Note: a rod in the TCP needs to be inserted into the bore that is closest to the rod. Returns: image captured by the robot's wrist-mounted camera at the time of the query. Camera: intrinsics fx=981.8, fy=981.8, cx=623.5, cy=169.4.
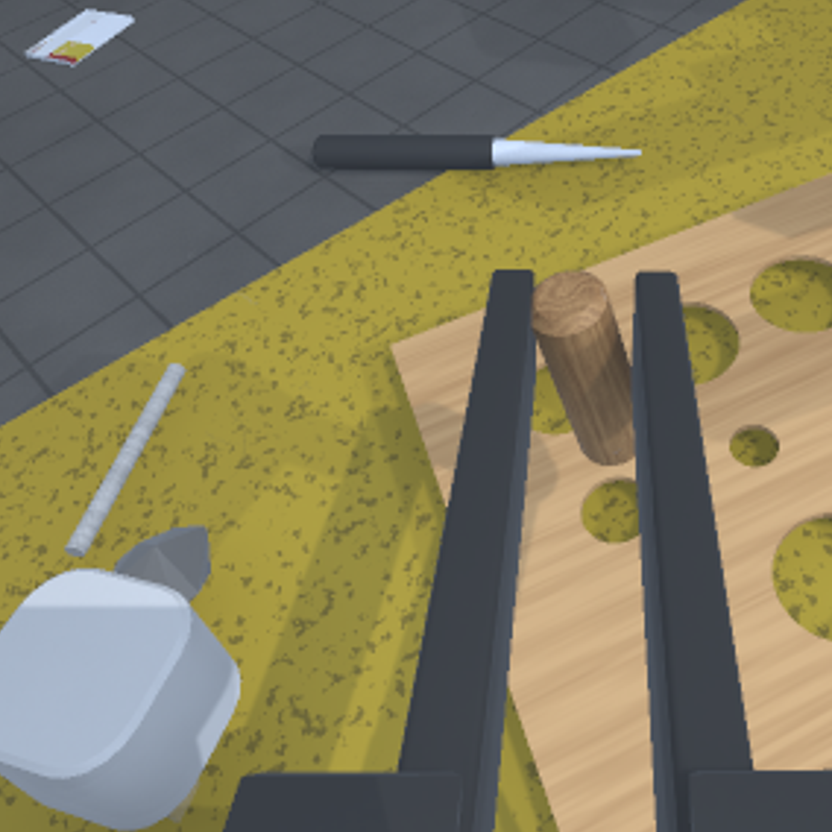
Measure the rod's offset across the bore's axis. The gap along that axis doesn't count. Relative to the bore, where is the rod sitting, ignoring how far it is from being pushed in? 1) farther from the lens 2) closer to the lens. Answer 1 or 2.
2
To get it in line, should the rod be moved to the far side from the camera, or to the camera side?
To the far side from the camera, 8.2 mm.
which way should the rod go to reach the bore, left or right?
left
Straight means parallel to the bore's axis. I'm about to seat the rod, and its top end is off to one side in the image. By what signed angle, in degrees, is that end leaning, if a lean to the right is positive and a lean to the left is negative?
-6°
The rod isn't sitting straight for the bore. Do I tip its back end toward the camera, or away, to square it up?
Away
